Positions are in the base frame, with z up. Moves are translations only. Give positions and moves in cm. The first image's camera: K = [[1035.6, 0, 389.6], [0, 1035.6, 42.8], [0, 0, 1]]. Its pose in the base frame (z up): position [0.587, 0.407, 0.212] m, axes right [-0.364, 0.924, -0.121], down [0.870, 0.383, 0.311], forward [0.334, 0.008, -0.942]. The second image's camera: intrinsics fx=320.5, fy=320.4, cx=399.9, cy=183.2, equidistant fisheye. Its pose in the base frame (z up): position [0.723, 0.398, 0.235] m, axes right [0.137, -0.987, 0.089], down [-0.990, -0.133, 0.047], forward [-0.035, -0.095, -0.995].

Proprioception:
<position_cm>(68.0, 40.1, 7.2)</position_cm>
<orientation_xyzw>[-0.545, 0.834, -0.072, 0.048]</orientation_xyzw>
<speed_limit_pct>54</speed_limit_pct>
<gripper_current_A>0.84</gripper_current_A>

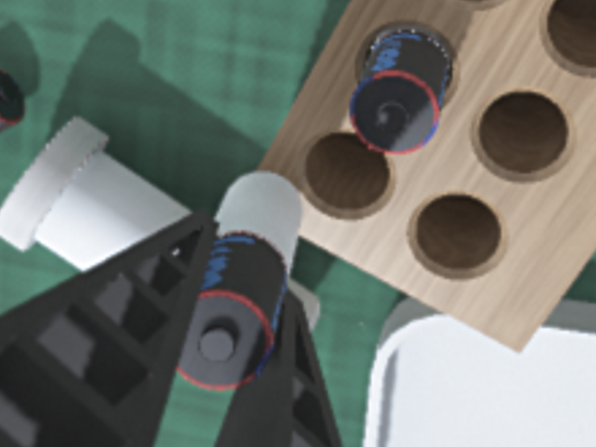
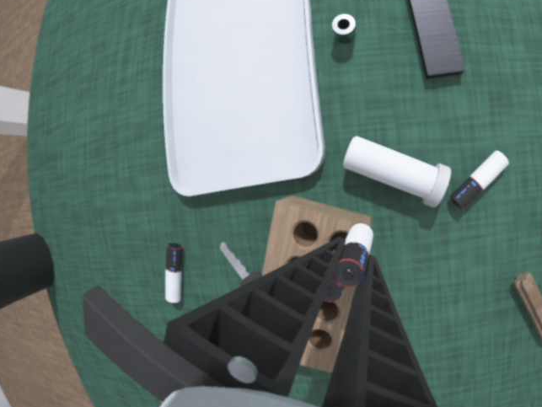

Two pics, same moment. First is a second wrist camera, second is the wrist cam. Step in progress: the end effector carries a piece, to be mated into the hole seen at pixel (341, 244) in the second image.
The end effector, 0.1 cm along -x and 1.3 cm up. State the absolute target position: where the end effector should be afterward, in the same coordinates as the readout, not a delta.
(67.9, 40.1, 8.5)
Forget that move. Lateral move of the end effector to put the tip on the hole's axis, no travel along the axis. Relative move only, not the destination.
(-0.9, 1.1, 0.0)
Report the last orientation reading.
[-0.545, 0.834, -0.072, 0.048]
